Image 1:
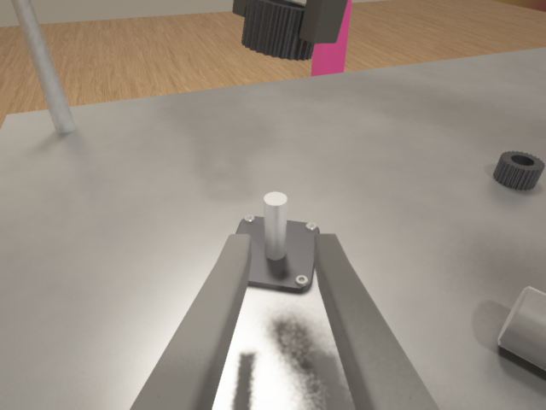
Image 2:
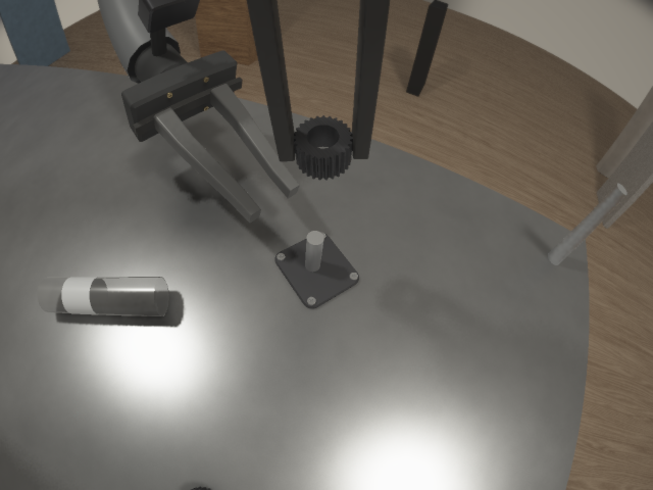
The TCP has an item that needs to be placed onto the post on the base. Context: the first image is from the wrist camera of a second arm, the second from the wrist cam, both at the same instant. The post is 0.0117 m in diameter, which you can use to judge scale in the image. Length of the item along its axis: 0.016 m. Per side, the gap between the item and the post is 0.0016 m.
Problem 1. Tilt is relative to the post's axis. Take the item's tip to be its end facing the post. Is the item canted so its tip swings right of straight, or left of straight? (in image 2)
Right
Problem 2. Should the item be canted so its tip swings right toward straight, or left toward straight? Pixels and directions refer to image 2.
Left
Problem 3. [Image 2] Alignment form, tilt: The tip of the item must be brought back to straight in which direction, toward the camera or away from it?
The tip must be brought back 10.3° toward the camera.
